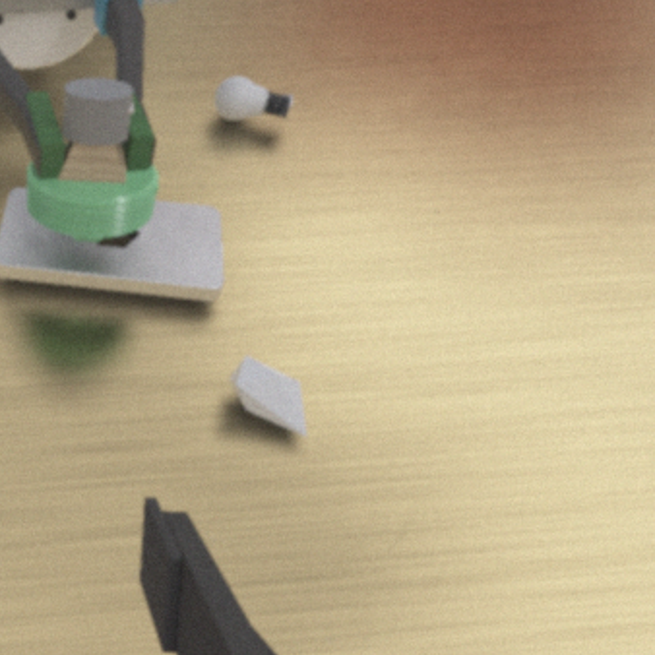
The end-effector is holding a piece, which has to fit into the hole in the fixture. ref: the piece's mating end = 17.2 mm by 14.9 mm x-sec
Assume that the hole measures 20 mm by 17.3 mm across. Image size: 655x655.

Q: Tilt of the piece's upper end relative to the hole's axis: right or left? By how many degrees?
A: 1.1 degrees left
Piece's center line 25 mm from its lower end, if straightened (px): [93, 173]
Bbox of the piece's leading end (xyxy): [67, 216, 108, 242]
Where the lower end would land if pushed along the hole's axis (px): [86, 242]
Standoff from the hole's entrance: 6.7 mm
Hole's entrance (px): [112, 230]
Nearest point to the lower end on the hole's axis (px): [114, 217]
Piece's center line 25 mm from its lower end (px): [92, 173]
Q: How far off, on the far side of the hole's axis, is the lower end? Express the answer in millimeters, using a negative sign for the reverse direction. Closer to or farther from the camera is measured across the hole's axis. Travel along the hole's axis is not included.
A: -8.4
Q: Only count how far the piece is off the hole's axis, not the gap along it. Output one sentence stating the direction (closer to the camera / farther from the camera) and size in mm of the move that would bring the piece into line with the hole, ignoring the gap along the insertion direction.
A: Move it 8.4 mm farther from the camera.
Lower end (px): [87, 229]
